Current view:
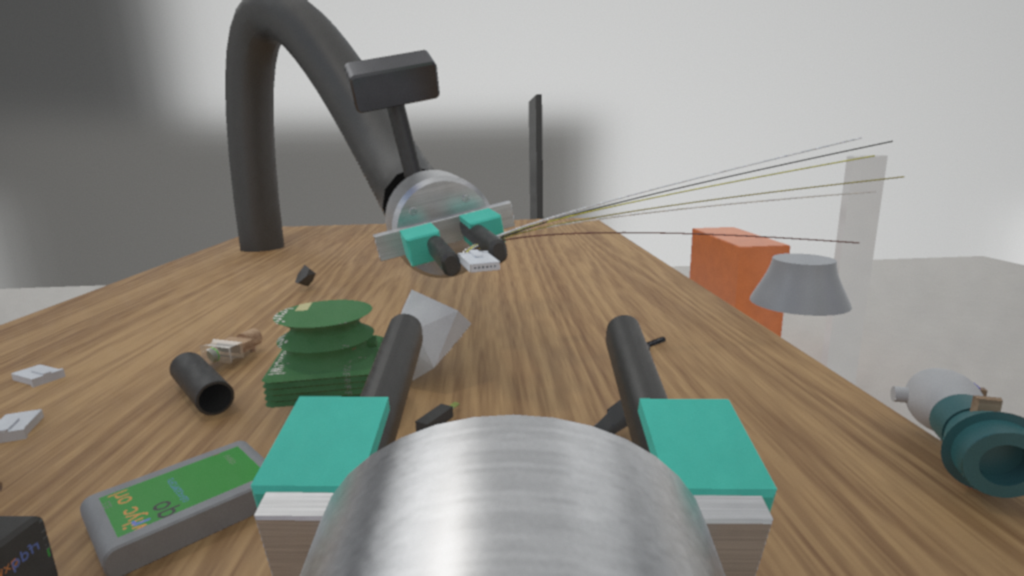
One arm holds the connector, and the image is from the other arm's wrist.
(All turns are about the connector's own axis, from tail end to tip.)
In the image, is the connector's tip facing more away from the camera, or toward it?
toward

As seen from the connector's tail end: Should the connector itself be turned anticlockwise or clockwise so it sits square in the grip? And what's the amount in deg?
clockwise, 10.5 degrees

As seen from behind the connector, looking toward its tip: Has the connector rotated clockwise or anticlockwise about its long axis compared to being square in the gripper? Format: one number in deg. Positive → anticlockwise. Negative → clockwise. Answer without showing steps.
+10.5
